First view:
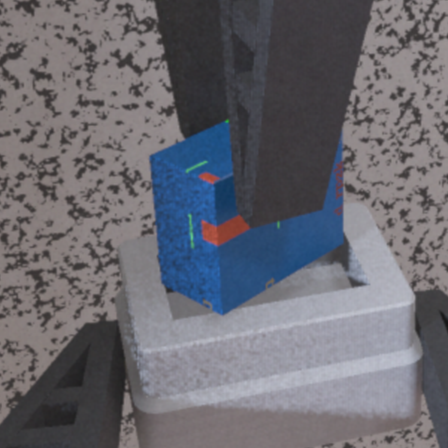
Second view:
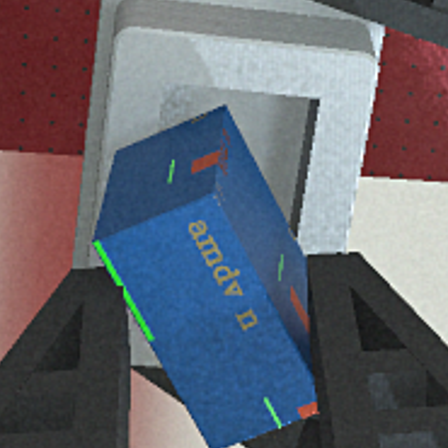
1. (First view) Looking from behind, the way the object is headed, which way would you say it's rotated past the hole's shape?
Counterclockwise.
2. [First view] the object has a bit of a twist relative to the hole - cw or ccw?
ccw
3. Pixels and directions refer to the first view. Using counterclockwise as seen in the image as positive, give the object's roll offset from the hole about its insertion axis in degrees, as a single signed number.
33
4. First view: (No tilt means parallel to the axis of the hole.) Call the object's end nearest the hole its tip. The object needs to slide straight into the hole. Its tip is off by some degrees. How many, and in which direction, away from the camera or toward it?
5 degrees, toward the camera.
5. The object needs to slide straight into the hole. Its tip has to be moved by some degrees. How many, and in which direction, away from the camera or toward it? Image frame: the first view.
5 degrees, away from the camera.
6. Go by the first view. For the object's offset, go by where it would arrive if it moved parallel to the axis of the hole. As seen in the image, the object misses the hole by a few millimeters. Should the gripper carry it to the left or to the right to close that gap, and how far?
To the right, 0.9 mm
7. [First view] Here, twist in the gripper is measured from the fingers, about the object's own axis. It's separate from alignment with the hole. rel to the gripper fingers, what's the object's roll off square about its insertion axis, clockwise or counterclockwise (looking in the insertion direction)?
counterclockwise
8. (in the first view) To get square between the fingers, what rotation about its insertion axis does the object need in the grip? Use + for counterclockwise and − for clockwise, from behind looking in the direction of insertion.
-23°
